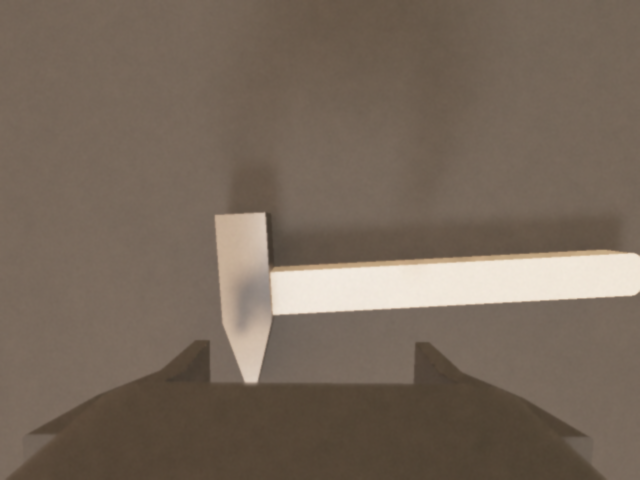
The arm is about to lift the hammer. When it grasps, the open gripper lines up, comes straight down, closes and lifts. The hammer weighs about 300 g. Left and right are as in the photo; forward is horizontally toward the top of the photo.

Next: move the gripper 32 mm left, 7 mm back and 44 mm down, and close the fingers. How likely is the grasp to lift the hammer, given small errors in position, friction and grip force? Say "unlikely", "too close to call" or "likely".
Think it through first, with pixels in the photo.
Open fingertips: [171, 342] and [324, 343]
Their height above the table: 11 mm
Way in: clear.
The fingers overlap it by 12 mm from their tips.
Width at the pads: 19 mm
Once gripped, the pads press on it about 15° from head-on.
Weight: about 300 g
Center of mass: [273, 285], 30 mm horizontally from the middle of where it's gripped
The pads can hold that.
Answer: likely
